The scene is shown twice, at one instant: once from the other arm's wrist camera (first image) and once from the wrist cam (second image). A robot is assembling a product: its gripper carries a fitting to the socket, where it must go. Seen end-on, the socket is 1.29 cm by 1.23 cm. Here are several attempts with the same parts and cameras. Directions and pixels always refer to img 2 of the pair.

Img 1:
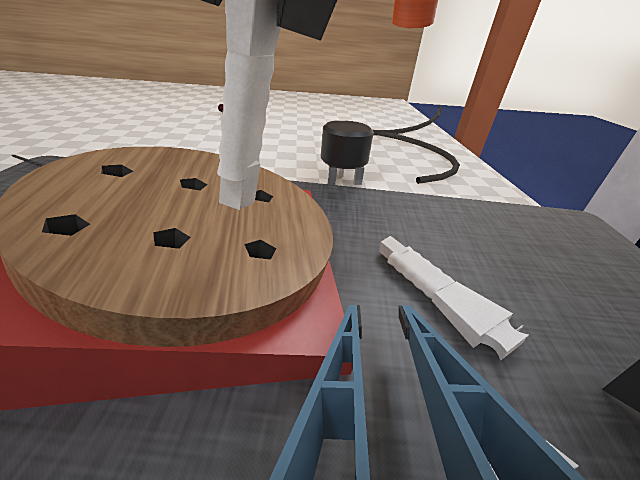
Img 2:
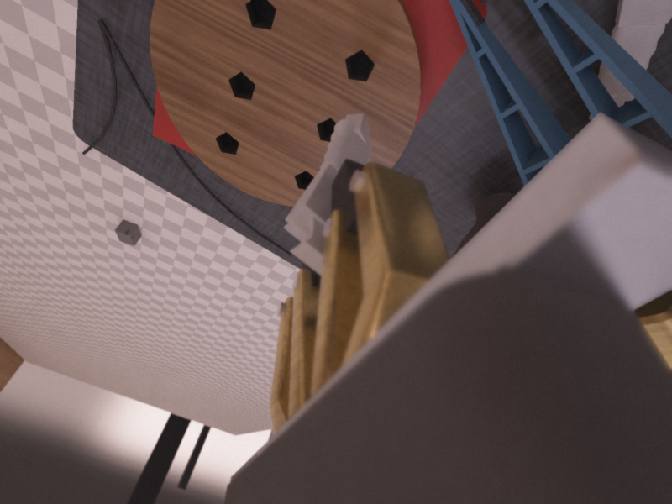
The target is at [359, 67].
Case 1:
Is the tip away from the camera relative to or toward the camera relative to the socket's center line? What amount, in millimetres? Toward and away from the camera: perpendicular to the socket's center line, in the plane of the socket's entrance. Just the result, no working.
Away, 13 mm
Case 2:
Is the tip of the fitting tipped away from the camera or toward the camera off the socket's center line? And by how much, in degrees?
Toward, 2°
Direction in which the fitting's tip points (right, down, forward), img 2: [0.16, -0.70, 0.70]

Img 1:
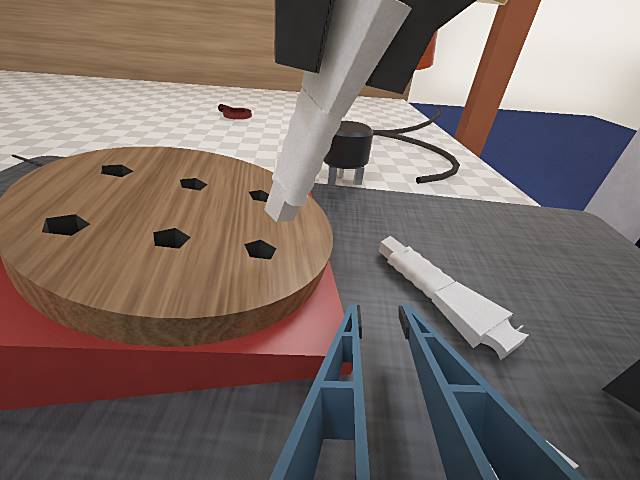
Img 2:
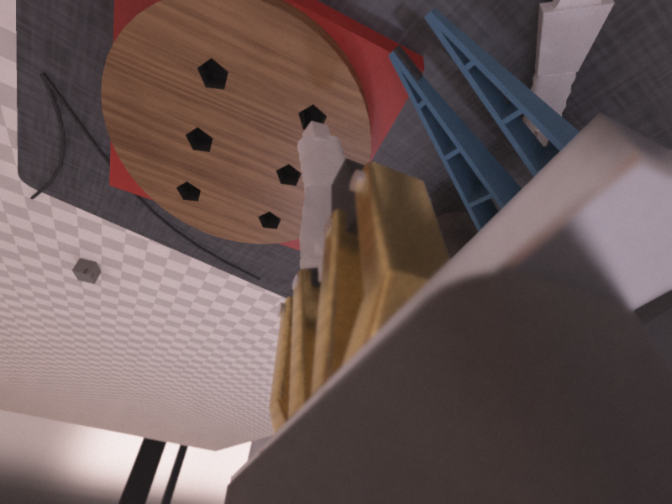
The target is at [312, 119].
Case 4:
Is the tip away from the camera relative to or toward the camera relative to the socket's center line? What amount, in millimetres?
Toward, 3 mm
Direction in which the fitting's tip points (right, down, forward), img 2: [-0.15, -0.69, 0.71]

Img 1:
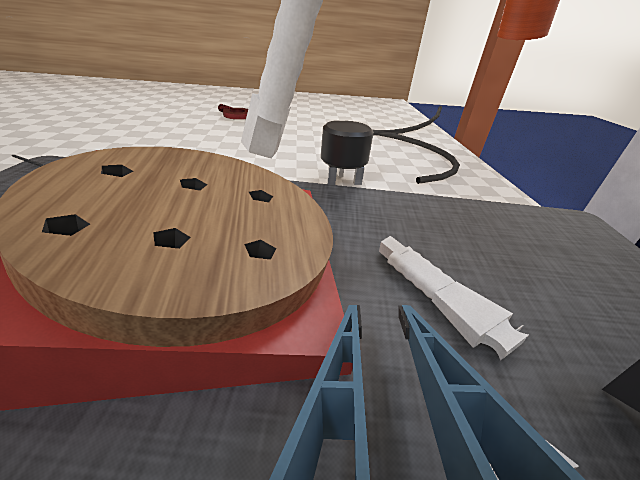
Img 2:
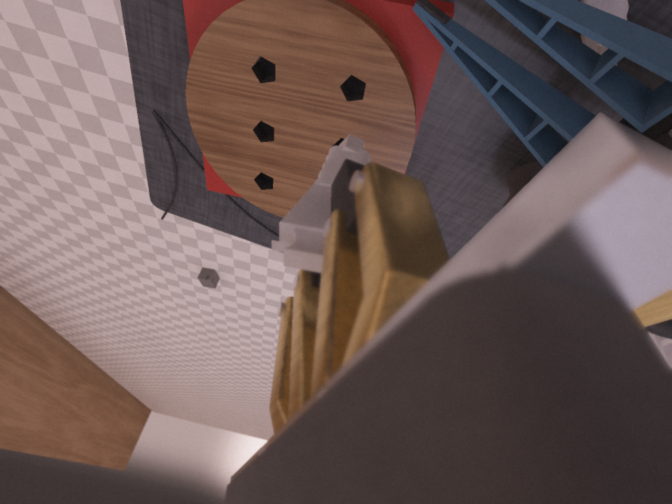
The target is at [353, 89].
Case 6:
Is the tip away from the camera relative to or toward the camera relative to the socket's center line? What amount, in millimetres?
Away, 6 mm
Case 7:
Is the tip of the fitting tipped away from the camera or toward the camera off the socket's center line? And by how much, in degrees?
Away, 5°
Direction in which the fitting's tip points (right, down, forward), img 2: [0.16, -0.61, 0.78]

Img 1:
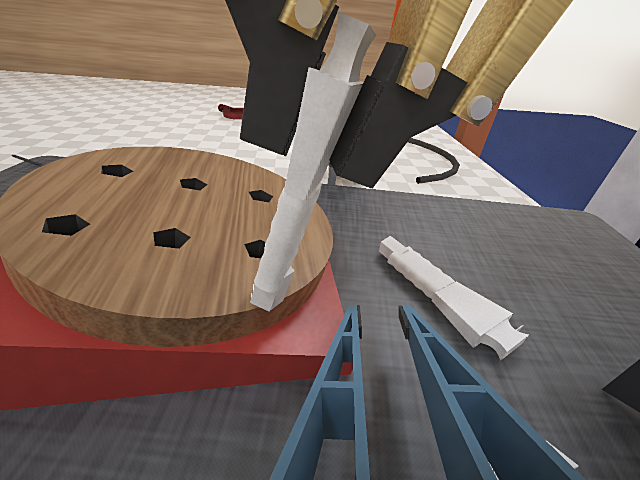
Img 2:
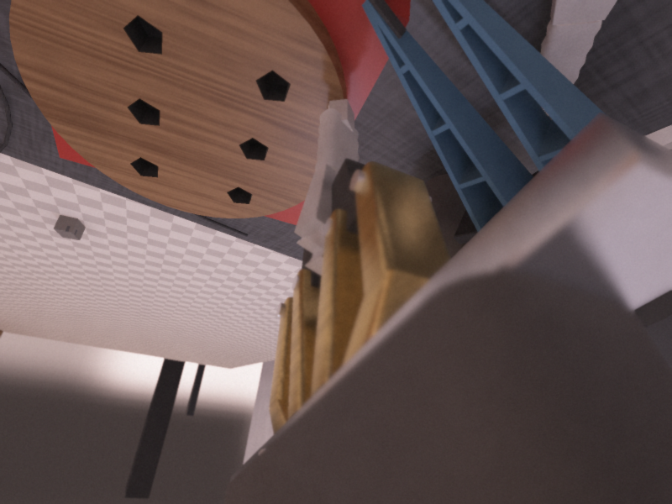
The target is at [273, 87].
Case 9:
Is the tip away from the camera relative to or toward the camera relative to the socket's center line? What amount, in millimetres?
Away, 4 mm
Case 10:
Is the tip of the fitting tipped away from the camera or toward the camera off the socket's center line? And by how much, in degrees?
Away, 3°
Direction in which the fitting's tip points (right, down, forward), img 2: [0.02, -0.79, 0.61]

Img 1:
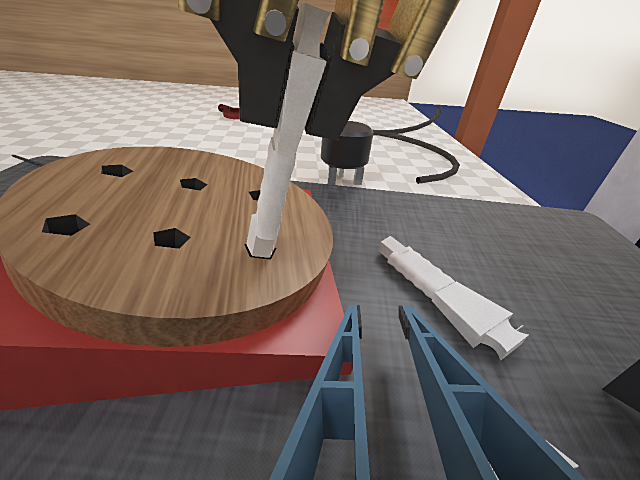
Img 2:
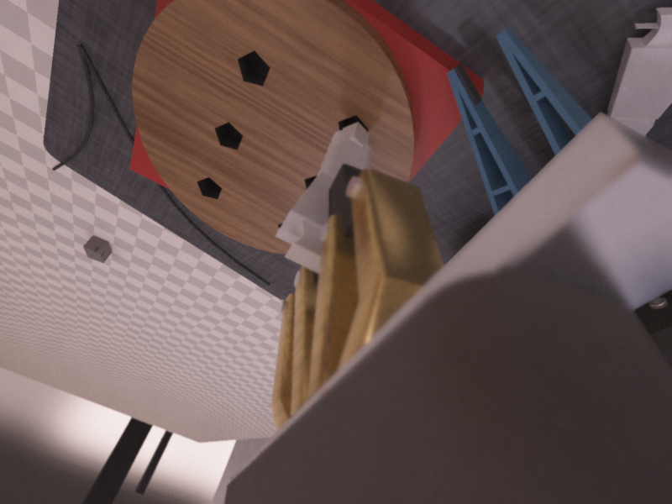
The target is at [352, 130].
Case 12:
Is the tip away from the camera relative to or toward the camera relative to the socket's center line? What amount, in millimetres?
Away, 1 mm
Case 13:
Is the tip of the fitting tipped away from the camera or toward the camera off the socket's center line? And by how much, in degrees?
0°
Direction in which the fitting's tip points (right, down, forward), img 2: [0.17, -0.66, 0.73]

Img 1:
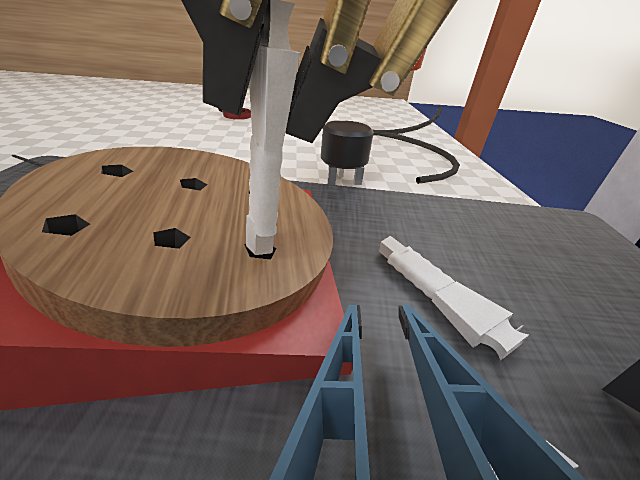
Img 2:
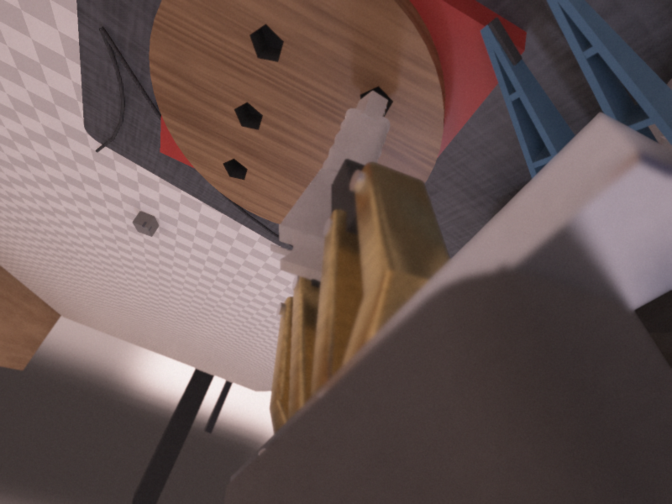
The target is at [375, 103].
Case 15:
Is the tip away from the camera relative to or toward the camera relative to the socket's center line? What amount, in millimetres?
0 mm
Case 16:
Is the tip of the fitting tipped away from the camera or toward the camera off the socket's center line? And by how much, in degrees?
Toward, 7°
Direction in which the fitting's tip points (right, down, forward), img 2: [0.28, -0.80, 0.53]
